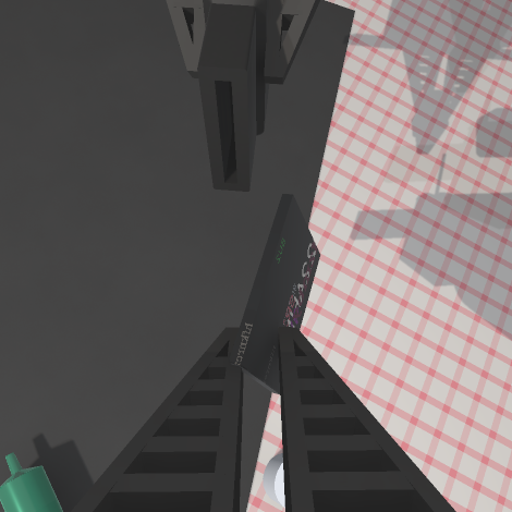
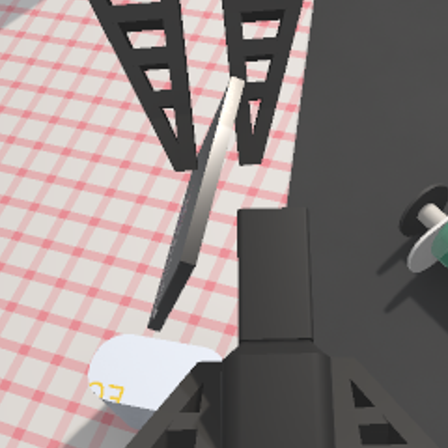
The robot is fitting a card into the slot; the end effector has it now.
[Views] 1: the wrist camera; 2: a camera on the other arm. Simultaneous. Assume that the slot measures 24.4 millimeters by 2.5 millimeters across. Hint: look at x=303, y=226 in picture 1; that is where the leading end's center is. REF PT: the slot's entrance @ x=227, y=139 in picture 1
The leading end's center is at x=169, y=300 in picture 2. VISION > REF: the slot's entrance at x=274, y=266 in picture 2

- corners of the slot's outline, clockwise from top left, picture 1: x=214, y=80, x=231, y=81, x=237, y=183, x=224, y=182
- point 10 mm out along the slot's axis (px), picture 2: x=272, y=190
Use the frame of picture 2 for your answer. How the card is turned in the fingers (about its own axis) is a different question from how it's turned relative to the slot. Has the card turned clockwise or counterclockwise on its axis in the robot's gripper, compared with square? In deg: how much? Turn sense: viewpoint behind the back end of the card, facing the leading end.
counterclockwise, 19°
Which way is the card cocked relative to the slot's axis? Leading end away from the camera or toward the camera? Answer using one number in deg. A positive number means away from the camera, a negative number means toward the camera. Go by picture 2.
-5
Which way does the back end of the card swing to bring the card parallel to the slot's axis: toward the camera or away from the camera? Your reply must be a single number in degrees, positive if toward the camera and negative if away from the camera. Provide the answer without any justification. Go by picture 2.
5
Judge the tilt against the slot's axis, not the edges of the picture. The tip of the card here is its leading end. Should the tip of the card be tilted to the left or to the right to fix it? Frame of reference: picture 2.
The tip should be tilted to the right.
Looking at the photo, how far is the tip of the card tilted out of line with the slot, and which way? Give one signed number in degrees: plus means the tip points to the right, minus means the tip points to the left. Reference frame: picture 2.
-12°
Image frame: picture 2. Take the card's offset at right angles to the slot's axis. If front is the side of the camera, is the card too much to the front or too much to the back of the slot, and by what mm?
Too much to the back, 20.7 mm.
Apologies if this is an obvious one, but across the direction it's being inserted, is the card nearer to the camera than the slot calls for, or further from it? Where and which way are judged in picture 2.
further
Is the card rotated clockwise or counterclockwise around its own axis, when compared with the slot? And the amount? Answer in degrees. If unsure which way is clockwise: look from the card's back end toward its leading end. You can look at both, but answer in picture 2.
counterclockwise, 18°
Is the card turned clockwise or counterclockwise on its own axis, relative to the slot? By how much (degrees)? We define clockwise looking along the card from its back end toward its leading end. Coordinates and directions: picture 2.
counterclockwise, 18°
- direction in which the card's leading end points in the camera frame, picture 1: [0.28, -0.90, 0.33]
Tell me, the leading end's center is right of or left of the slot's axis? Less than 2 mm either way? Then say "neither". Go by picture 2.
left
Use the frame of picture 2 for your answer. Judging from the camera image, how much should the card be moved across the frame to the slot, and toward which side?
13.3 mm toward the right
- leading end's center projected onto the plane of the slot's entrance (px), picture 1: x=304, y=211
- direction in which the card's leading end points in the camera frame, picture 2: [-0.16, 0.86, -0.49]
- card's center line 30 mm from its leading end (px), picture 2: x=215, y=133
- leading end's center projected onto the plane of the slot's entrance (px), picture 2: x=168, y=325
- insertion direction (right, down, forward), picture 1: [0.09, -0.89, 0.44]
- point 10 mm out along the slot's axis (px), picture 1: x=220, y=187
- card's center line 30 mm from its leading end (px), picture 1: x=261, y=370
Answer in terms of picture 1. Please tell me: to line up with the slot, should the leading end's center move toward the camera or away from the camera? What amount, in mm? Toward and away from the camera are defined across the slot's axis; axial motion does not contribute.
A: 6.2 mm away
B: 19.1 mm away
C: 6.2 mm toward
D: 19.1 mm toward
D
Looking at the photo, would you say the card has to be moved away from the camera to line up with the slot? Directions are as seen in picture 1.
No
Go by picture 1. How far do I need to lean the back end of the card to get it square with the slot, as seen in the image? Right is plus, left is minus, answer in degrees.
11°
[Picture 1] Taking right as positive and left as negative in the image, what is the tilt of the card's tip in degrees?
11°
